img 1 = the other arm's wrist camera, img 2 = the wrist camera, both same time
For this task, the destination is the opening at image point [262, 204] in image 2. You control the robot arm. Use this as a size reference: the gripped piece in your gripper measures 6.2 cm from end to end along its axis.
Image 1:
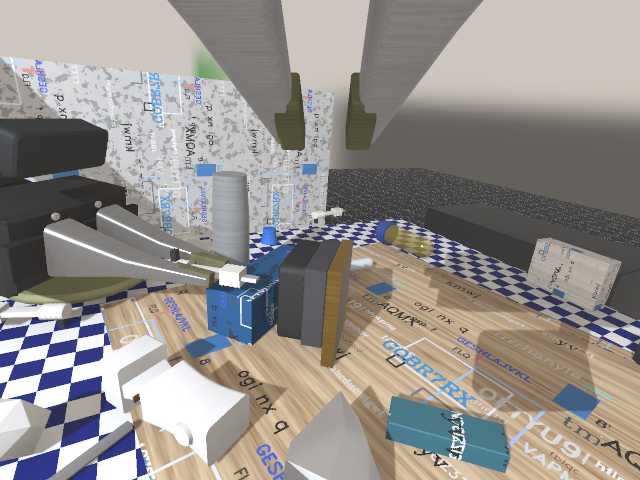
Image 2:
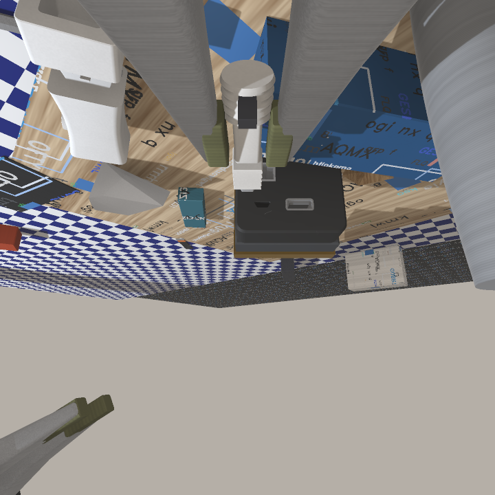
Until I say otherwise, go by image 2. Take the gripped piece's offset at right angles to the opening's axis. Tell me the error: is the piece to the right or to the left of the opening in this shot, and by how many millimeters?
To the left, 7.5 millimeters
